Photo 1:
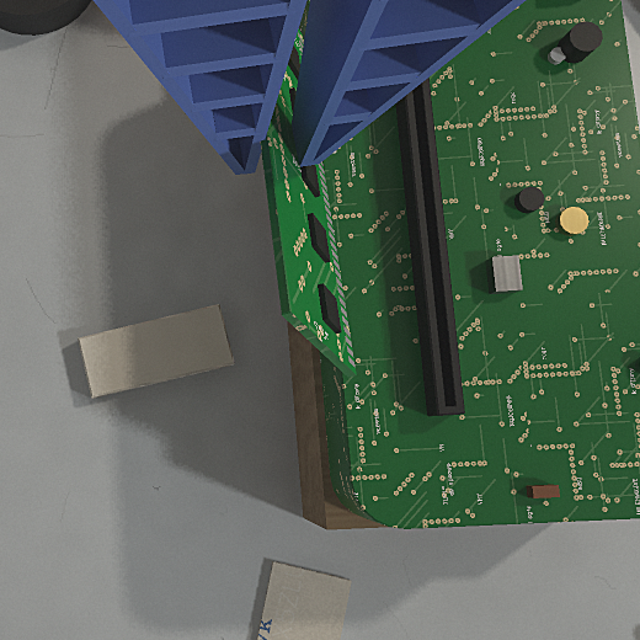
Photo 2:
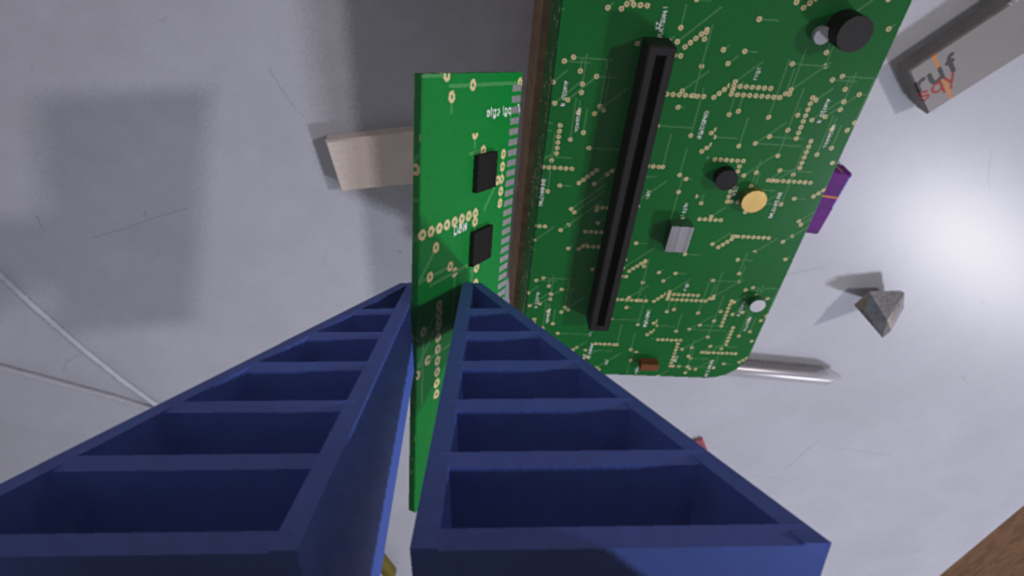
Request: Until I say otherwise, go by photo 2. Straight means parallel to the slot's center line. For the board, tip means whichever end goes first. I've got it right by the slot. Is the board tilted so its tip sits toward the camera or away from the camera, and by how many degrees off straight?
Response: Tip away from the camera, 24°
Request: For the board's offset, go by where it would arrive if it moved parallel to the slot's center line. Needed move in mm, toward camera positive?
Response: -12 mm
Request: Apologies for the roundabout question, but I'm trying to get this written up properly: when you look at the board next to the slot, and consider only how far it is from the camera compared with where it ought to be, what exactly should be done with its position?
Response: Move it farther from the camera
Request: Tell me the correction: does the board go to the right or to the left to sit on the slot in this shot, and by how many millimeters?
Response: To the right, 31 millimeters
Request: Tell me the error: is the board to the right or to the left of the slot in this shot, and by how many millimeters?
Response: To the left, 31 millimeters
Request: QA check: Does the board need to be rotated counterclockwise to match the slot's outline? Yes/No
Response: No
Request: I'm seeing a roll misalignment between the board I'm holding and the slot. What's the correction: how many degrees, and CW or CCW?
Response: 4° CW
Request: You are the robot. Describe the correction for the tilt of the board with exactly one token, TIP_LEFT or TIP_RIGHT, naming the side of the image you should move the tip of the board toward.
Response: TIP_LEFT
